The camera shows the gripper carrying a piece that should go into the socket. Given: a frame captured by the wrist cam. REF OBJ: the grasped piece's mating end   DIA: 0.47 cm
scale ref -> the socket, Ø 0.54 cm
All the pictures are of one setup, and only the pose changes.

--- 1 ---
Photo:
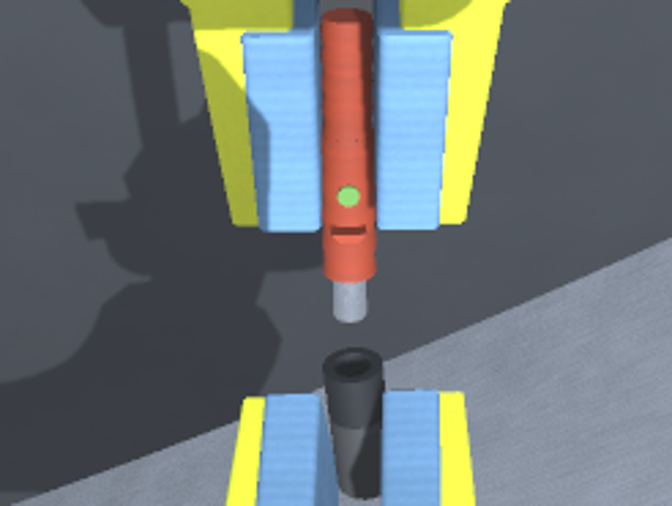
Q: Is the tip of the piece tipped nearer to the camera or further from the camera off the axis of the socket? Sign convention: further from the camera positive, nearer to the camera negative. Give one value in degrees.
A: -0.3
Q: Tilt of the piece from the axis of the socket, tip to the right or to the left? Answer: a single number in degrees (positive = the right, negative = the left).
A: -4.6
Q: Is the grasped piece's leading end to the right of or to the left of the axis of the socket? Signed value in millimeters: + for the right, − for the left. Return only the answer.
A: 0
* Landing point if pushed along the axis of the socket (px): (354, 352)
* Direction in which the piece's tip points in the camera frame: [0.00, 0.92, 0.39]

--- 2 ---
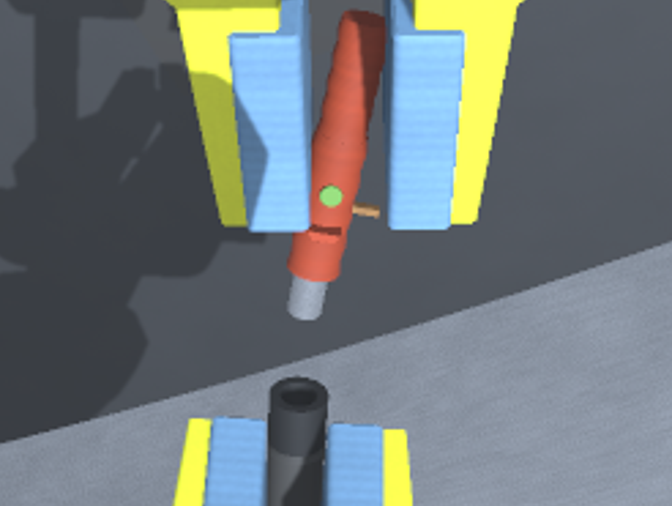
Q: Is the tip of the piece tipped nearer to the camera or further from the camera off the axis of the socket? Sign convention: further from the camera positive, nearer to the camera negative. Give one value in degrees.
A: 0.0
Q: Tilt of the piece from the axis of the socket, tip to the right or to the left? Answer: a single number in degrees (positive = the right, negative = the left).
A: -7.5
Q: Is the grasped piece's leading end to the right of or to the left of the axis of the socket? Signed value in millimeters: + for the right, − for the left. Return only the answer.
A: 0
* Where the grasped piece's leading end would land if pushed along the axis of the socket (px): (300, 381)
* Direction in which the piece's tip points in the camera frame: [-0.21, 0.90, 0.37]

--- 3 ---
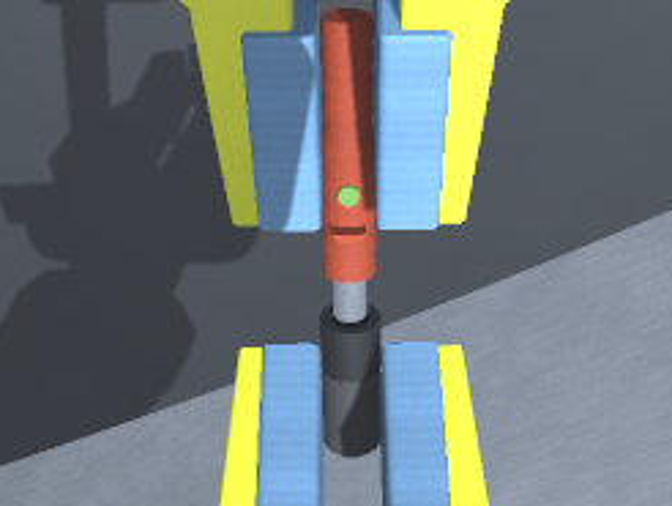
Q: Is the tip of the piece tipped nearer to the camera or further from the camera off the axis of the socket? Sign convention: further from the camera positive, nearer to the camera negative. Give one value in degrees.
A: 0.0
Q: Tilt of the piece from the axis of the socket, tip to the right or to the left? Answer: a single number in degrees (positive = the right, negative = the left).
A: 0.0
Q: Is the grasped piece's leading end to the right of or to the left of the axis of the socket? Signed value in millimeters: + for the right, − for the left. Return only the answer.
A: 0
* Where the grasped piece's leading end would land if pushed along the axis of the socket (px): (350, 316)
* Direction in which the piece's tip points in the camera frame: [0.00, 0.92, 0.39]

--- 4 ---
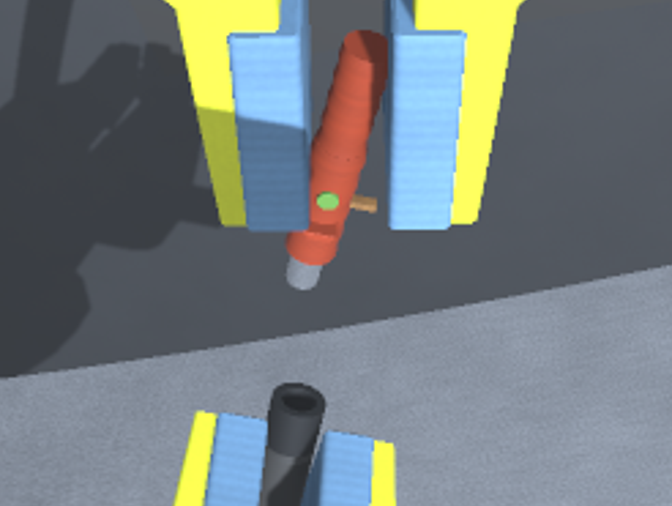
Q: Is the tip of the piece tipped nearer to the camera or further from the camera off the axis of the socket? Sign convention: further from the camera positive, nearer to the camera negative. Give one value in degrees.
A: 17.5
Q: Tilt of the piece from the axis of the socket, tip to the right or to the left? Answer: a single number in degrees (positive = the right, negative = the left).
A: -2.6
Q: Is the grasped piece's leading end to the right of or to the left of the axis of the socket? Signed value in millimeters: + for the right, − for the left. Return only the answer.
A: -4
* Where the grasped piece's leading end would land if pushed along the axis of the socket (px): (276, 389)
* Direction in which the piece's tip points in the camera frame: [-0.24, 0.73, 0.64]

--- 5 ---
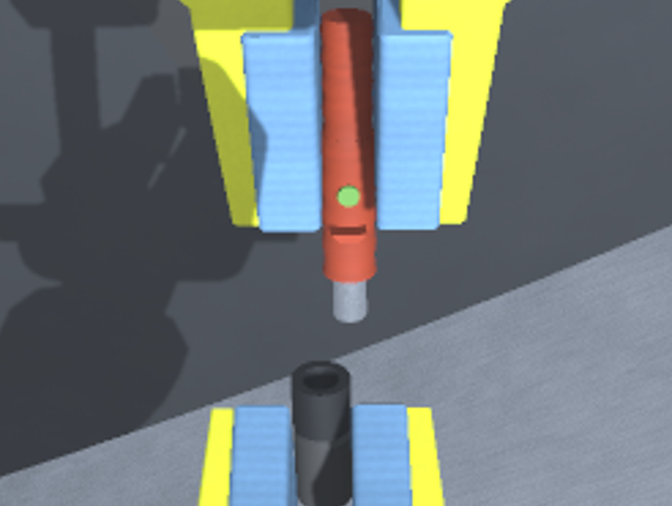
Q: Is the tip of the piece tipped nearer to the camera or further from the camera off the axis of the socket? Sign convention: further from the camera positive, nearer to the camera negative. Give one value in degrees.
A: 0.0
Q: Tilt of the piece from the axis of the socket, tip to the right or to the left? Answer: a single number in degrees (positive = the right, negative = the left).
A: 0.0
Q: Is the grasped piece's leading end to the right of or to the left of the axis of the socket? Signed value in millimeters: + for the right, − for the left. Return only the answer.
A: 4
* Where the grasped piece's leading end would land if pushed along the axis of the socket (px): (350, 365)
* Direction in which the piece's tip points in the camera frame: [0.00, 0.92, 0.39]

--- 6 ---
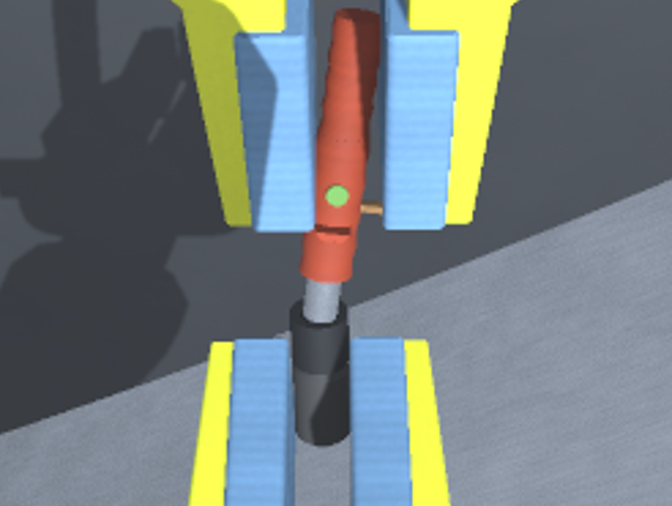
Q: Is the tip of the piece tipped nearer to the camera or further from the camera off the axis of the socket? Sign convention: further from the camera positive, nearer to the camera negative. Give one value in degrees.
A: -3.1
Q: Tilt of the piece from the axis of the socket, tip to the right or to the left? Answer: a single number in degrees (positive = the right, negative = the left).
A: -7.9
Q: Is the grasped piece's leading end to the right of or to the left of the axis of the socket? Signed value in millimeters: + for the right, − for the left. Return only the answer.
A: 0
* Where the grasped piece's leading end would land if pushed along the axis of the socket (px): (320, 328)
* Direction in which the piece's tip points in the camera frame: [-0.14, 0.92, 0.36]

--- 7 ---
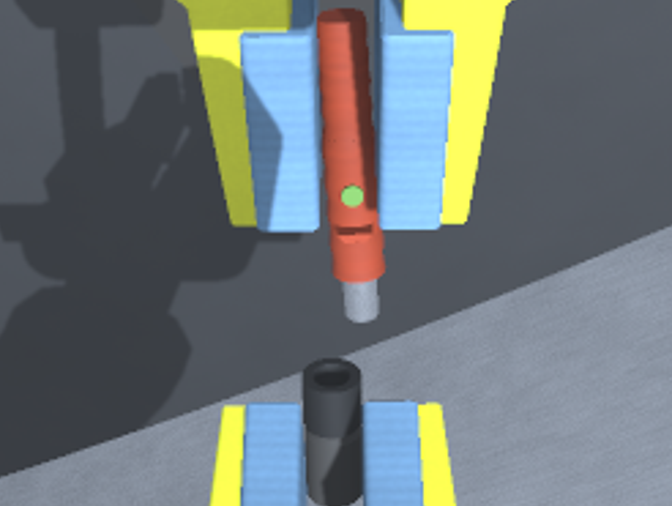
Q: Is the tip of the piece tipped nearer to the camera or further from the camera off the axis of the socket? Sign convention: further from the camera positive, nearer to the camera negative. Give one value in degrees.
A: -0.2
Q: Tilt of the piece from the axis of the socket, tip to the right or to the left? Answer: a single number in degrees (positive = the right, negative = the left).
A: 3.3
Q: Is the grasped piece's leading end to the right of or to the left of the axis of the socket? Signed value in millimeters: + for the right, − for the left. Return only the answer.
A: 5
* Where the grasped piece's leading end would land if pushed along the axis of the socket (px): (362, 366)
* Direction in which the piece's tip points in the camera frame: [0.05, 0.92, 0.39]

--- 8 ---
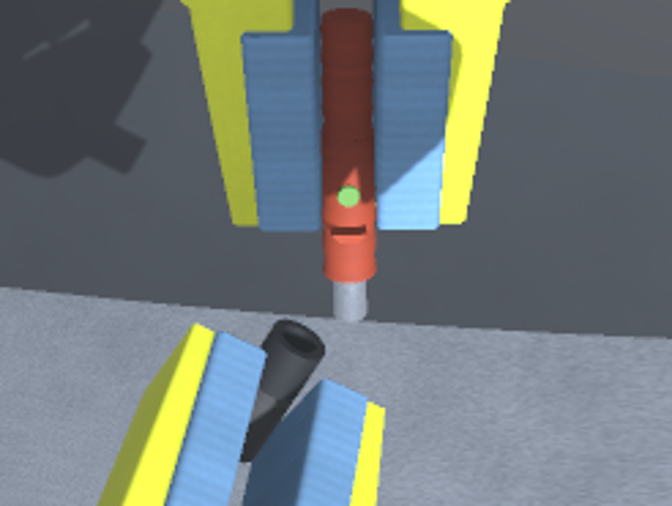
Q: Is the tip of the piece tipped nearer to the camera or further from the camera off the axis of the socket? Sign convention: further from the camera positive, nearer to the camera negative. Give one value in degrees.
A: 9.9
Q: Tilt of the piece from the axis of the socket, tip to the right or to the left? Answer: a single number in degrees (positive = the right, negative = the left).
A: 28.5
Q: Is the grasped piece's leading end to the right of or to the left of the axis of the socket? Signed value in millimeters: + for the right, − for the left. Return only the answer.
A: 4
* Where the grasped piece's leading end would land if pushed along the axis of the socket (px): (321, 356)
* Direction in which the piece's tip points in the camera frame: [0.00, 0.92, 0.39]
